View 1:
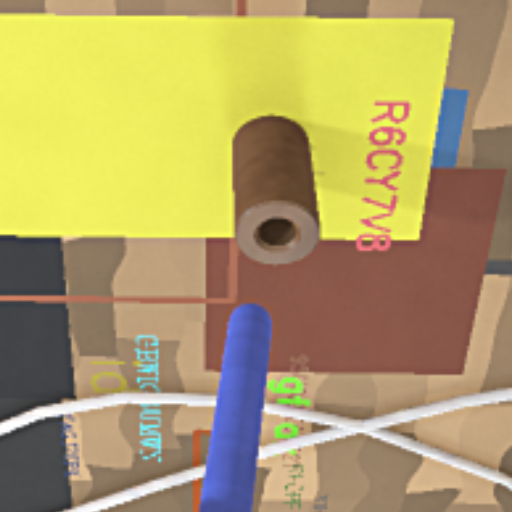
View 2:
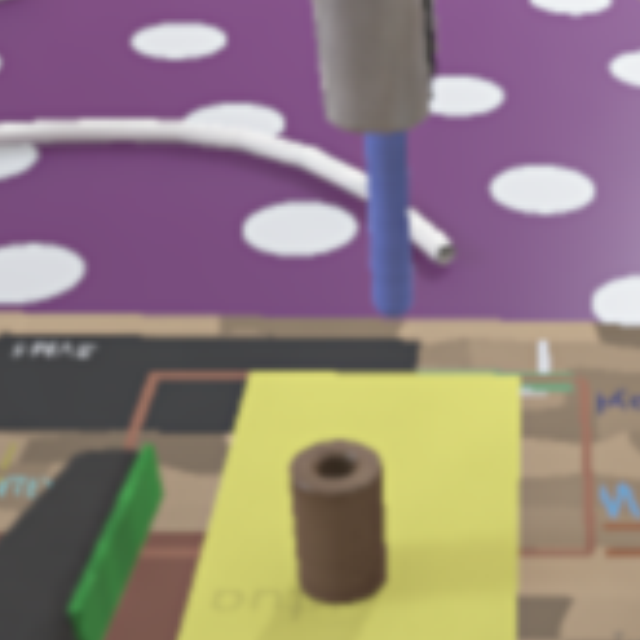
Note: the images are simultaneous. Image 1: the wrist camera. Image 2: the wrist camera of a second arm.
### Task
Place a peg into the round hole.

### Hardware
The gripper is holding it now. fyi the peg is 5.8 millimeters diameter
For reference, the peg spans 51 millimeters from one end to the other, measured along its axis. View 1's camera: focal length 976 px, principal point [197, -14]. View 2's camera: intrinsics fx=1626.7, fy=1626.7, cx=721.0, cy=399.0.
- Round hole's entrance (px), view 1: [277, 235]
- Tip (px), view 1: [252, 308]
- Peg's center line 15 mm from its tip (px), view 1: [239, 405]
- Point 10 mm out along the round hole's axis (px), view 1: [281, 282]
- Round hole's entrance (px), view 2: [335, 464]
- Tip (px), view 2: [394, 315]
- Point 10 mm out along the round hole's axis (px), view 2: [331, 409]
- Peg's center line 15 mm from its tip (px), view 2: [389, 219]
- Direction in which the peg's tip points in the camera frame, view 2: [-0.04, 0.90, 0.43]
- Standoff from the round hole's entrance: 23 mm
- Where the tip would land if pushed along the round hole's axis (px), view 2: [399, 444]
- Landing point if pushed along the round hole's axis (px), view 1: [247, 191]

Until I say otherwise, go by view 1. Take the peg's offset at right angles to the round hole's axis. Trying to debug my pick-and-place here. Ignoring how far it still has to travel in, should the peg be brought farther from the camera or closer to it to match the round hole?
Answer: Farther

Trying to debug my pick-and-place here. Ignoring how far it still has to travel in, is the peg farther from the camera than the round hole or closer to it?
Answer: Closer

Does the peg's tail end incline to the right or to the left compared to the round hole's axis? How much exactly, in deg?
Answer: 8° left

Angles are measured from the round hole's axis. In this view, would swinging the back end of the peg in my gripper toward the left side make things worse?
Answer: Yes
